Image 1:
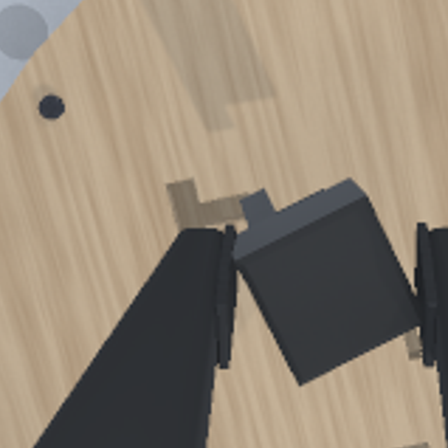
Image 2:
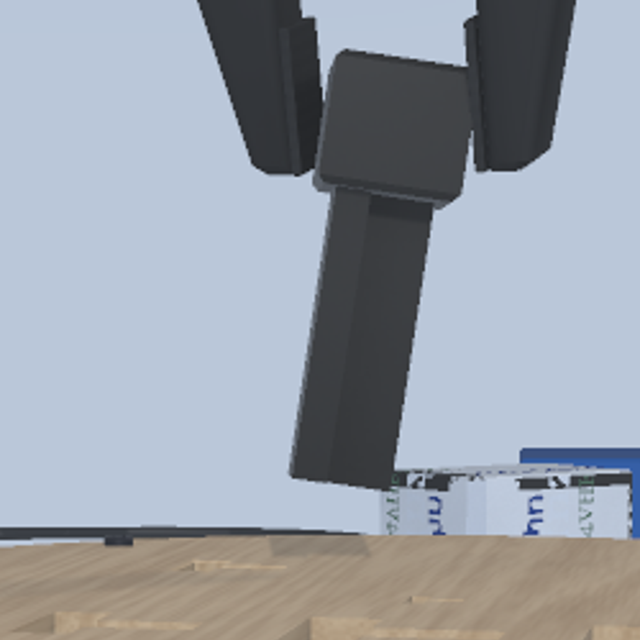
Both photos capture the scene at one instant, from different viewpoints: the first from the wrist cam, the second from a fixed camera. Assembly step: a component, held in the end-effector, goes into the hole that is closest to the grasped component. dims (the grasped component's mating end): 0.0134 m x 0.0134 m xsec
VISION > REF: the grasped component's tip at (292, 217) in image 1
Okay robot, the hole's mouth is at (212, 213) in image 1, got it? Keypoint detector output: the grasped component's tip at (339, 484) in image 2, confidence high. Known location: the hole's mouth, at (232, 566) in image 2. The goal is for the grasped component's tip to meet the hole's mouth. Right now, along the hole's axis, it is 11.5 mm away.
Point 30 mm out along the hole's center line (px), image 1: (195, 264)
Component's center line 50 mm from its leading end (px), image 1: (327, 282)
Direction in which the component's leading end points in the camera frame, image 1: [-0.17, -0.18, 0.97]
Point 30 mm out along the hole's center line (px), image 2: (232, 344)
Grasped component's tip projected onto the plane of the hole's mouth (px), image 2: (339, 569)
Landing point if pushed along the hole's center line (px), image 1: (294, 199)
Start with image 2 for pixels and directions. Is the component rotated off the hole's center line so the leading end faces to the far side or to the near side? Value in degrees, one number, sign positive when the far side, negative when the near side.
-2
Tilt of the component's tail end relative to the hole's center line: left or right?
Right
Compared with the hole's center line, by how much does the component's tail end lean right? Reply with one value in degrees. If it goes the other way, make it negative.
+8
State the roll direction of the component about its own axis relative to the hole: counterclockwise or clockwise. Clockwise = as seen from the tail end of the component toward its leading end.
Counterclockwise
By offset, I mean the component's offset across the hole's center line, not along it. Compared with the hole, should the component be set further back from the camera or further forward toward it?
Further back
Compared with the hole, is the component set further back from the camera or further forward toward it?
Further forward
